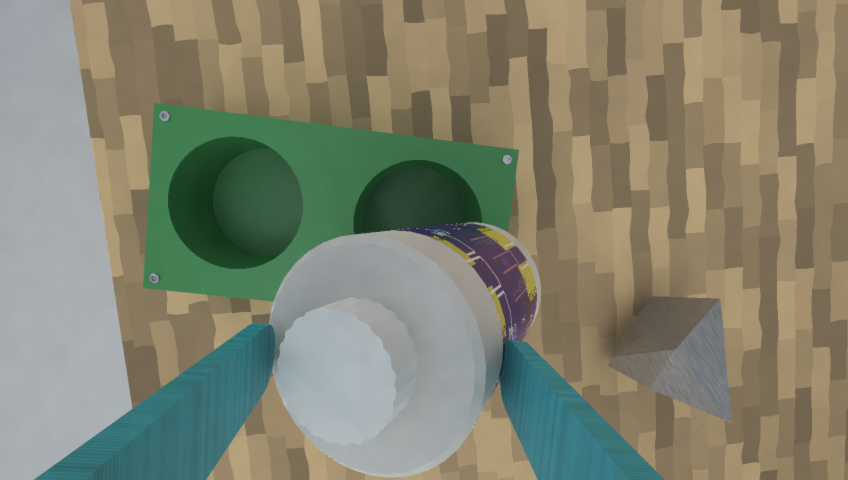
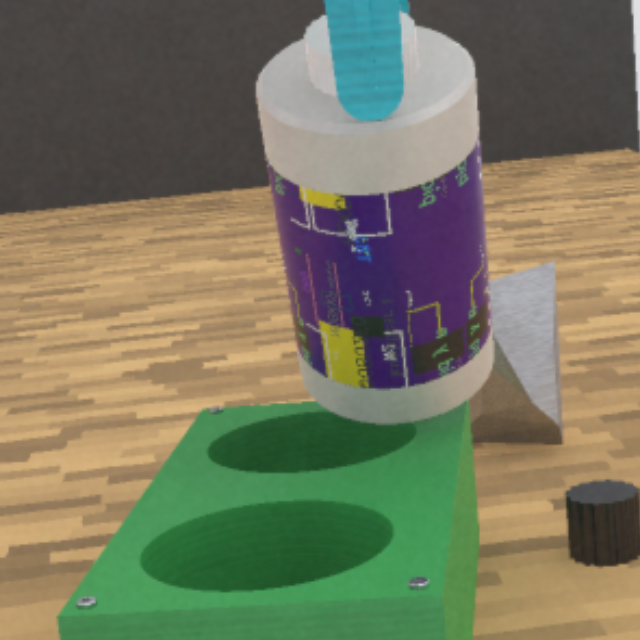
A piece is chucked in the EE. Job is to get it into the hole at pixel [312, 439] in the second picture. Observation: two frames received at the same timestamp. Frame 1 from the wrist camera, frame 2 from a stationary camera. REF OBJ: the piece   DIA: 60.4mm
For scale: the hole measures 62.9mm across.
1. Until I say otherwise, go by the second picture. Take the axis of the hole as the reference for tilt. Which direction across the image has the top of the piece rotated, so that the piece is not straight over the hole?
Left
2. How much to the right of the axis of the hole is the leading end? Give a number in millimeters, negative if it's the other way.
28.3
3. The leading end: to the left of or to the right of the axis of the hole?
right
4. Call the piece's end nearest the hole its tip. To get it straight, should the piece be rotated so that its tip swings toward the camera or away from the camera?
Toward the camera
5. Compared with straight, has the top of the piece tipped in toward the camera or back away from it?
It has tipped 25 degrees in toward the camera.
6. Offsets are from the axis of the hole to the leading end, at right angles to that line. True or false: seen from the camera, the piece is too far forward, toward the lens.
False
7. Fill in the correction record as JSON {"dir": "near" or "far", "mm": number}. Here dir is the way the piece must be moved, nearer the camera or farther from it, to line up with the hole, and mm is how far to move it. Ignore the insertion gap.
{"dir": "near", "mm": 25.4}
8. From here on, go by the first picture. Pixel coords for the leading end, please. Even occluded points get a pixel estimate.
(474, 287)
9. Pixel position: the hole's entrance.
(418, 225)
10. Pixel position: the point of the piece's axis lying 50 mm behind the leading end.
(437, 310)
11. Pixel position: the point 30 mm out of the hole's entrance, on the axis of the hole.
(421, 229)
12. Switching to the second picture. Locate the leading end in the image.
(397, 365)
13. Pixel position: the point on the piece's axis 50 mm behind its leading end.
(382, 233)
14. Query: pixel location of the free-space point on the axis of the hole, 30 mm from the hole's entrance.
(301, 342)
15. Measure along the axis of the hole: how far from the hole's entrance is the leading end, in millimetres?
13.9 mm
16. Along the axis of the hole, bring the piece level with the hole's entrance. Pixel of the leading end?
(401, 407)
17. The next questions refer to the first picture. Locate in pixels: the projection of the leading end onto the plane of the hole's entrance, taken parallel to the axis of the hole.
(469, 281)
